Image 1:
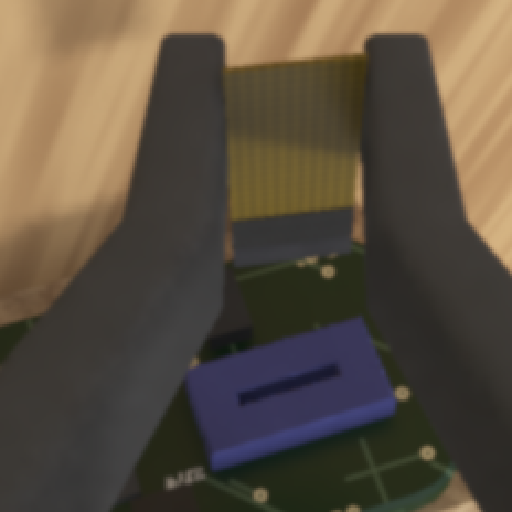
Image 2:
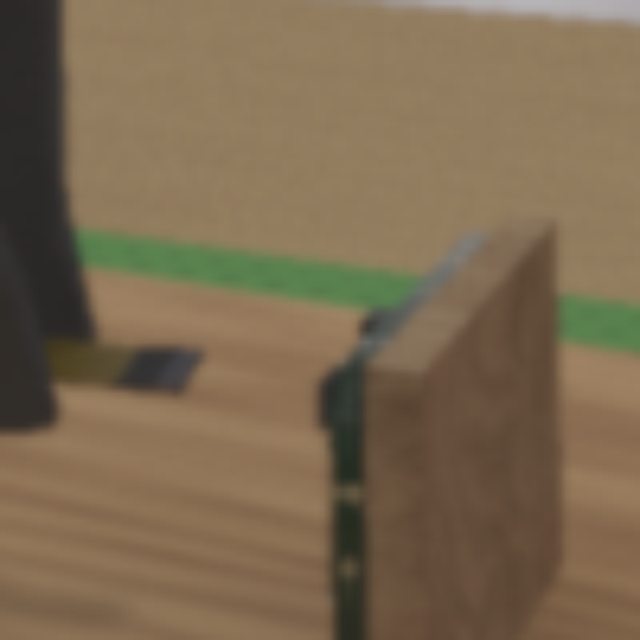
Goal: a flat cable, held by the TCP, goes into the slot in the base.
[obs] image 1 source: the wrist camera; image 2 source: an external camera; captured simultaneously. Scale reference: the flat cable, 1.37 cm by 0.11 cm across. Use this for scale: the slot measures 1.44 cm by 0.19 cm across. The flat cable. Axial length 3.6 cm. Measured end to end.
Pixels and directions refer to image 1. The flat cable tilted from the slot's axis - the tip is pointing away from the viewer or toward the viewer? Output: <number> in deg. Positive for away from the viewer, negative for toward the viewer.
+2
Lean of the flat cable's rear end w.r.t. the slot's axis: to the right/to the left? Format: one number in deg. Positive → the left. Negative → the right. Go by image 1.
0
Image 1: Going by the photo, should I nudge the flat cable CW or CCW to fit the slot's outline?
Nudge it 11° CCW.
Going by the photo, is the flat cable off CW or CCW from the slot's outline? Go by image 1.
It's off 11° CW.
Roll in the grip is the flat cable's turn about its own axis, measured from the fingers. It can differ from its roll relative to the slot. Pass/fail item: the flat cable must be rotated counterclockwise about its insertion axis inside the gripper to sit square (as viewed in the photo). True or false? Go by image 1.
False
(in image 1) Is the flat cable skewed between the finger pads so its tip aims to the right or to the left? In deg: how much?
1 deg left
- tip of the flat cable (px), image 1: [291, 256]
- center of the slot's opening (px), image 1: [288, 383]
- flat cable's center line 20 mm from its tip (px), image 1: [293, 160]
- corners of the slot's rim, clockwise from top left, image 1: [236, 392], [336, 362], [340, 373], [240, 404]
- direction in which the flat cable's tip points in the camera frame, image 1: [-0.01, 0.56, 0.83]
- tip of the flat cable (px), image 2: [193, 371]
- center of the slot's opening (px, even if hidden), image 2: [411, 382]
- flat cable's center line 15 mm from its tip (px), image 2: [97, 364]
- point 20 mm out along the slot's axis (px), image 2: [279, 376]
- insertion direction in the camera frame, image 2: [0.96, -0.02, -0.27]
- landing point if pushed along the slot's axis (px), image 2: [411, 382]
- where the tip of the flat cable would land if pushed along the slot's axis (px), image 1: [288, 383]
